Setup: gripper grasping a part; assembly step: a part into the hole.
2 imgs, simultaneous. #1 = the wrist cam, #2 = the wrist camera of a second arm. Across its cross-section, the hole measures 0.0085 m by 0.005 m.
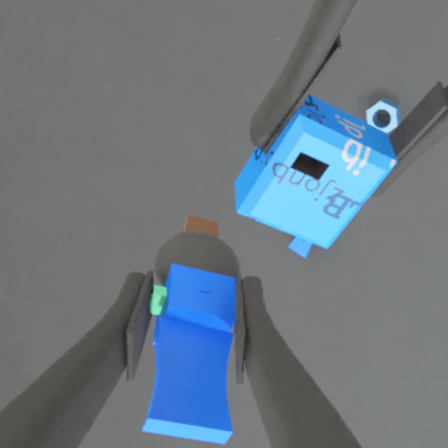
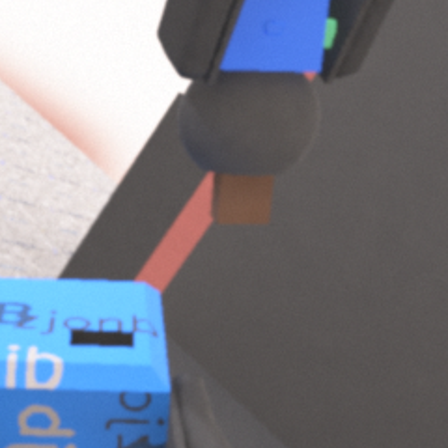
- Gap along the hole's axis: 9.6 mm
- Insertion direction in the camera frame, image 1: [-0.05, -0.71, 0.70]
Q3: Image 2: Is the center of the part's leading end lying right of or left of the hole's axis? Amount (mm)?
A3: 17.7 mm right
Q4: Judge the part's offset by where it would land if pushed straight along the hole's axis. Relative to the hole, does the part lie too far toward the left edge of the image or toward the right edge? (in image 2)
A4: It lies too far toward the right edge.
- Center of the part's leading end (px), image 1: [200, 224]
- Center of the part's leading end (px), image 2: [239, 220]
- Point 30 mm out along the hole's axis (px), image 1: [326, 246]
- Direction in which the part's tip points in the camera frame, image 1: [0.00, -0.77, 0.64]
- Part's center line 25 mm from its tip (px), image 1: [195, 303]
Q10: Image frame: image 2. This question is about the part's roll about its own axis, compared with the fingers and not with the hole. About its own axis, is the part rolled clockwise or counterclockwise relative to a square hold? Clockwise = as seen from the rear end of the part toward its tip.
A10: Clockwise
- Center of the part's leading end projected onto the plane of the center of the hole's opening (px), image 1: [200, 200]
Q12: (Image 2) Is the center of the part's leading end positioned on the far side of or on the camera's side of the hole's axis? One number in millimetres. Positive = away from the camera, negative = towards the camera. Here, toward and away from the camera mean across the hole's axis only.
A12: 22.4
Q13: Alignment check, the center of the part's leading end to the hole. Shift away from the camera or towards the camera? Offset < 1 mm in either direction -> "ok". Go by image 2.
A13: Towards
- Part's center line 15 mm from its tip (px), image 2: [249, 114]
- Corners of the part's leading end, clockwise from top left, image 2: [209, 217], [260, 217], [269, 224], [217, 224]
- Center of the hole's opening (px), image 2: [102, 338]
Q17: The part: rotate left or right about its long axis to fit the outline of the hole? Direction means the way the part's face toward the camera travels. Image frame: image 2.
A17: Left
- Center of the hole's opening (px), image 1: [309, 166]
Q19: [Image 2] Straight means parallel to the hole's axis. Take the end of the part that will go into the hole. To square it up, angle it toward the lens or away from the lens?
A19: Away from the lens
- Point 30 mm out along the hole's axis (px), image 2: [110, 105]
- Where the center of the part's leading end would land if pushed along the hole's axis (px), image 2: [232, 282]
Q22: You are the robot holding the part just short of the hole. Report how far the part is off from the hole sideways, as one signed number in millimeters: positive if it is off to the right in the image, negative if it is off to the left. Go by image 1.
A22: -27.8 mm
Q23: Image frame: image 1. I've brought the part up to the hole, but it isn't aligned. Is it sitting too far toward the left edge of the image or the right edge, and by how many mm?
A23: The left edge, 27.8 mm
